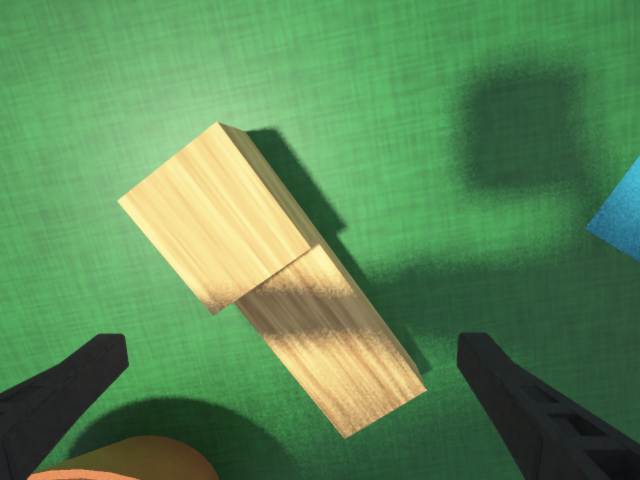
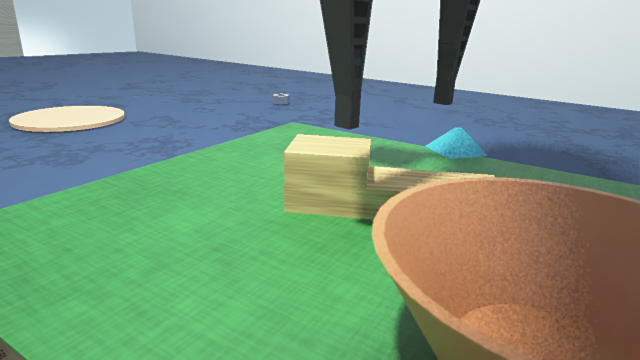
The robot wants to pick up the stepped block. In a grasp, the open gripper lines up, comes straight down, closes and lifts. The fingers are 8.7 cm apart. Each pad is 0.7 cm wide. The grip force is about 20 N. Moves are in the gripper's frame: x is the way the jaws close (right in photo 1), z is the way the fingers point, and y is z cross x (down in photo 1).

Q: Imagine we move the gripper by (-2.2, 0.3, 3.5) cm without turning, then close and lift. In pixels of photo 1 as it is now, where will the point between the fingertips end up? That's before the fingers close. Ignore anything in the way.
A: (238, 307)

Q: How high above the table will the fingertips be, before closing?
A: 2.1 cm

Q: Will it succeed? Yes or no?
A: No

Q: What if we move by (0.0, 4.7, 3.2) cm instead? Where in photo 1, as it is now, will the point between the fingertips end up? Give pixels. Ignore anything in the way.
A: (302, 416)

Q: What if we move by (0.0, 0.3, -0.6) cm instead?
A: (289, 373)

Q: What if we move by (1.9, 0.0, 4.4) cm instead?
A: (351, 290)

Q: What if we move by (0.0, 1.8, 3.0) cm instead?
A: (300, 351)
